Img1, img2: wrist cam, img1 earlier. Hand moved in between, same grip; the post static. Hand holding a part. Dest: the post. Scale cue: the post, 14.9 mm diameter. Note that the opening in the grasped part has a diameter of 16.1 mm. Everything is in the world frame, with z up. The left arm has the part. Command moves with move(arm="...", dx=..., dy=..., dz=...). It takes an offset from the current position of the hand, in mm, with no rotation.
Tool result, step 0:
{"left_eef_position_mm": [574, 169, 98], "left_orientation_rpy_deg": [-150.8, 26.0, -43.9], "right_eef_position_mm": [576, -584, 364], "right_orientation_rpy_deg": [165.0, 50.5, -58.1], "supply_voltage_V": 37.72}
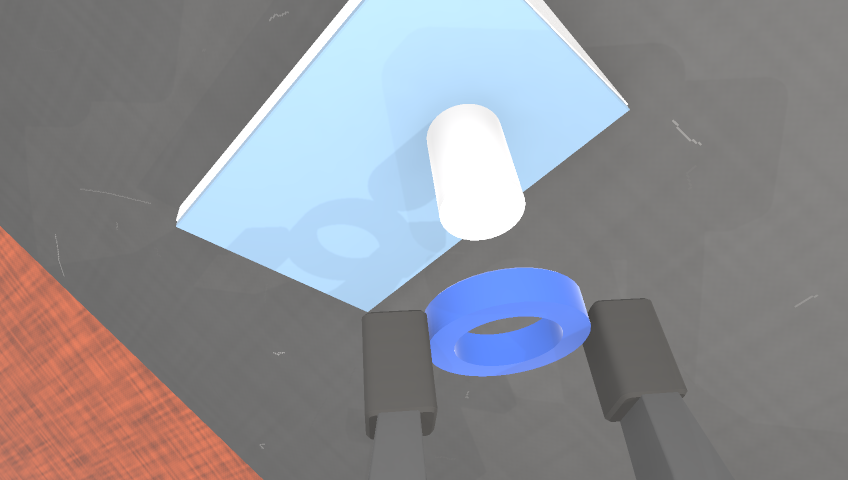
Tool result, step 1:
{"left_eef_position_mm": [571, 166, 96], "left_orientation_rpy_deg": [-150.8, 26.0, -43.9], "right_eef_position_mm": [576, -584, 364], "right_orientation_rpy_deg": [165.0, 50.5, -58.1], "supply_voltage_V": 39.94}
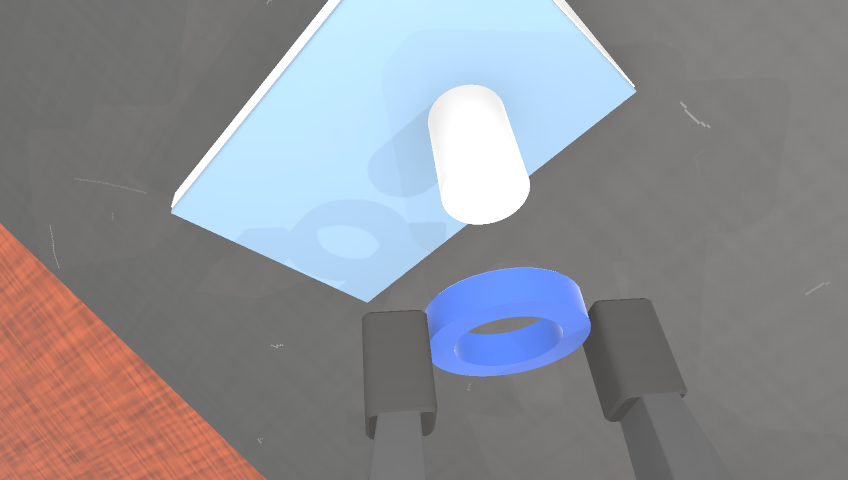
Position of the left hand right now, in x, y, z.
[571, 166, 96]

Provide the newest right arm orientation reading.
[165.0, 50.5, -58.1]
